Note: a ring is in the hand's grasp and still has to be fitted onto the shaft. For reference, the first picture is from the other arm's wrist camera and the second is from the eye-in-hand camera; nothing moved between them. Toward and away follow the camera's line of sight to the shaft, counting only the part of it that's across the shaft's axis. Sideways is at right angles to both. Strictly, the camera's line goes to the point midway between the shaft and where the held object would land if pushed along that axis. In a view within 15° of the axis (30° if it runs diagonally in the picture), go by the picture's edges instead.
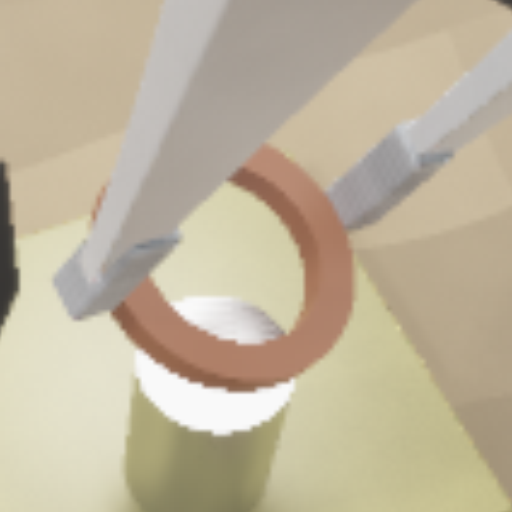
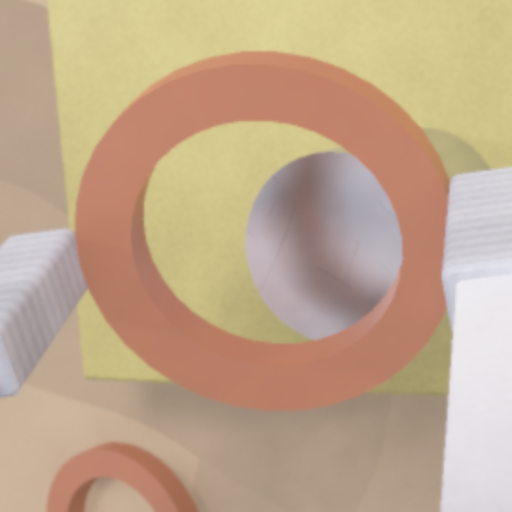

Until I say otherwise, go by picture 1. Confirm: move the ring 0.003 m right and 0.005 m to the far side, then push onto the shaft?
Not yet. That move goes the wrong way. Swing the ring's tail end 20.4° left and 4.1° to the far side, pivoting on its leading end. Move the ring 0.003 m right and 0.005 m to the near side. Then push it straight on.
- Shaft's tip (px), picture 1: (216, 362)
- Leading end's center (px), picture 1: (217, 264)
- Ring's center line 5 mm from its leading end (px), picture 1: (232, 250)
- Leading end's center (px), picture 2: (275, 229)
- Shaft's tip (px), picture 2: (335, 250)
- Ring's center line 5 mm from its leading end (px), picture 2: (267, 249)
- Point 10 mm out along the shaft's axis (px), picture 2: (302, 265)
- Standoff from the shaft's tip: 0.018 m
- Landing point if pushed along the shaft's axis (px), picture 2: (339, 204)
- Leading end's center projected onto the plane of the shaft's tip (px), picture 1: (205, 331)
